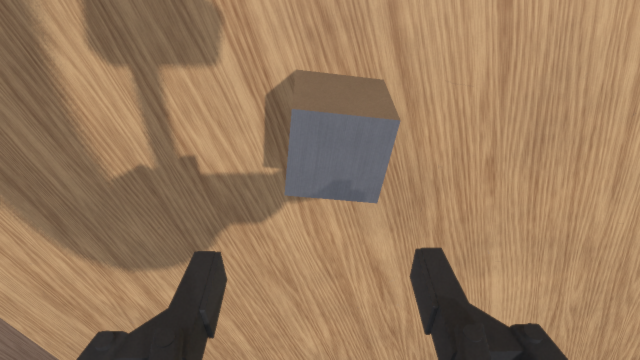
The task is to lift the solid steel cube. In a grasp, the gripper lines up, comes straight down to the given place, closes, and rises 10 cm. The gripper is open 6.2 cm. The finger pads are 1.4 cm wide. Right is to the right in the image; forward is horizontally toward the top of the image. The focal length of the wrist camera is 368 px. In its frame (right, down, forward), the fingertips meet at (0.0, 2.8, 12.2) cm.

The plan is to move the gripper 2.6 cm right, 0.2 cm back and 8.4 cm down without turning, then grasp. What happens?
A finger hits the solid steel cube on the way in.

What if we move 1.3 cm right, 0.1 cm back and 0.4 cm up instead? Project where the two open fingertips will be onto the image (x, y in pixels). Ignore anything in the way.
(264, 276) and (455, 273)

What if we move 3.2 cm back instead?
(237, 321) and (399, 318)

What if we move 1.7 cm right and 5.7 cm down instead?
(285, 167) and (421, 165)

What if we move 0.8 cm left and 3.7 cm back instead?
(218, 329) and (377, 326)
